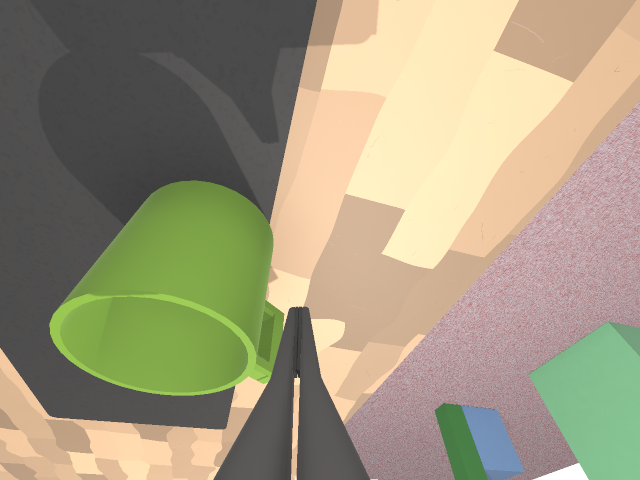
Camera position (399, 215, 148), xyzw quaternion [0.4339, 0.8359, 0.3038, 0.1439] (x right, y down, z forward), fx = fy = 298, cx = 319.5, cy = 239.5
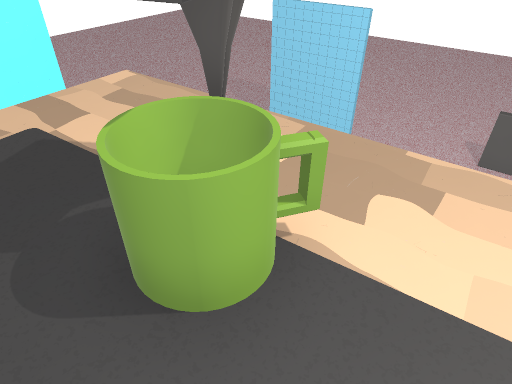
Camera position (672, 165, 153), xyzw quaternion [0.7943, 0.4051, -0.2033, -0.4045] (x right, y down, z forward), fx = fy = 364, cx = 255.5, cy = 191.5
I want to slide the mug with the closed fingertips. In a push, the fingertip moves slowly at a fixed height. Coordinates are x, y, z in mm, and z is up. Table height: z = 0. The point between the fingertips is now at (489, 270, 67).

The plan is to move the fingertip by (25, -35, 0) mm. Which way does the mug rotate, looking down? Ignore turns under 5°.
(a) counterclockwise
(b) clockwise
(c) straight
a

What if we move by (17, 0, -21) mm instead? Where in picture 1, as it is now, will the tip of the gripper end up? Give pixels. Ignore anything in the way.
(282, 295)

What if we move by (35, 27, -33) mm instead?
(306, 312)
